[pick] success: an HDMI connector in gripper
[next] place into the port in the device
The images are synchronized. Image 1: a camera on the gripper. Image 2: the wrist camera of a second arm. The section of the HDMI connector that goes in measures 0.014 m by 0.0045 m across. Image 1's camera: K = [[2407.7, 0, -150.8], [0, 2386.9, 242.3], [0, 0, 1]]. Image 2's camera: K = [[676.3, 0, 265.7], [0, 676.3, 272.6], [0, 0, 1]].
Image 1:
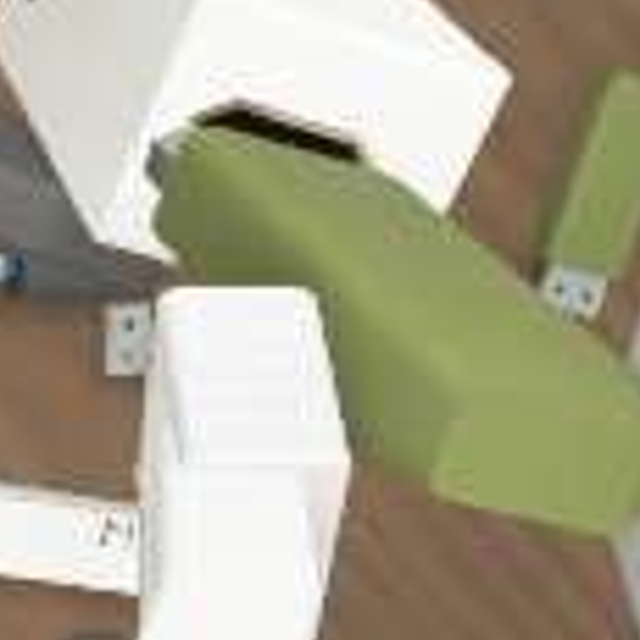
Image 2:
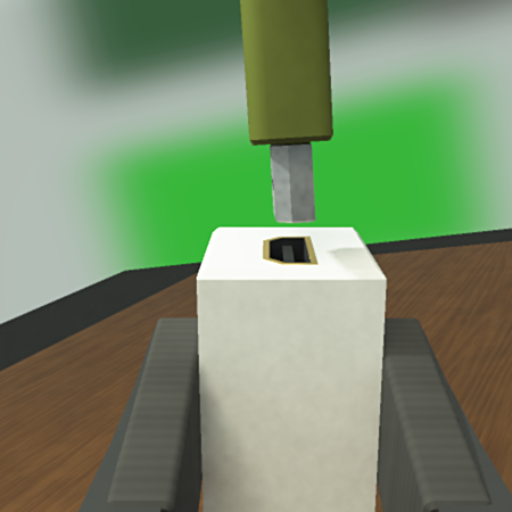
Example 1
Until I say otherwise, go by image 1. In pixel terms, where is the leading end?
(232, 165)
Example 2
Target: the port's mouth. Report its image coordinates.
(281, 155)
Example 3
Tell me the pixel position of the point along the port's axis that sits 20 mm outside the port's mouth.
(362, 260)
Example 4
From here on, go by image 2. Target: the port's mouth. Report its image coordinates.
(288, 249)
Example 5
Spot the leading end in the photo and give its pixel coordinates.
(292, 216)
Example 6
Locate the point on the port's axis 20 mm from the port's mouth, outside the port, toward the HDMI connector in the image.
(289, 95)
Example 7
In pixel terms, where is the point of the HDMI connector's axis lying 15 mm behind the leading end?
(285, 92)
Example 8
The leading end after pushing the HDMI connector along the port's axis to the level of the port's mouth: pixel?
(292, 260)
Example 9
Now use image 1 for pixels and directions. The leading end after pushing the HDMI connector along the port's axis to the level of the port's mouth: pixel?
(213, 138)
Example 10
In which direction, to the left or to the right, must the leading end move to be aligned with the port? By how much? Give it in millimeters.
5.5 mm right
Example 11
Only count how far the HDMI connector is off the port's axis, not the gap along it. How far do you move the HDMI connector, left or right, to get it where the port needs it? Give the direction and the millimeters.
5.5 mm right
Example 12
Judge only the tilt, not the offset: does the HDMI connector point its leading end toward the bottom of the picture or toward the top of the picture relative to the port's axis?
Down
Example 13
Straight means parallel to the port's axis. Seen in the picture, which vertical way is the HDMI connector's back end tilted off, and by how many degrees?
Up, 2°
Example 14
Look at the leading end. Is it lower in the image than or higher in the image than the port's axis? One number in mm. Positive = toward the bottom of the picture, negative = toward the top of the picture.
-1.7
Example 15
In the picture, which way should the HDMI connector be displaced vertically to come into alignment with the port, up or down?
Down
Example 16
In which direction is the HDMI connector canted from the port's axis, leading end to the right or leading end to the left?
Left
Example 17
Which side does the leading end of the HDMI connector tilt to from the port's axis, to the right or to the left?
Left
